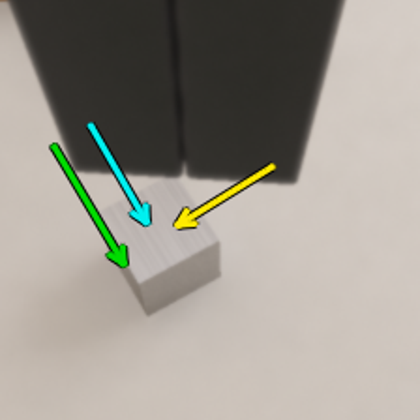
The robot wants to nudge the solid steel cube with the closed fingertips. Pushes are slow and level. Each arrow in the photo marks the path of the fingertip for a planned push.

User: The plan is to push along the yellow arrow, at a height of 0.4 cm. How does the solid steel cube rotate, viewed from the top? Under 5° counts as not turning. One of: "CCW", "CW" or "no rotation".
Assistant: CCW
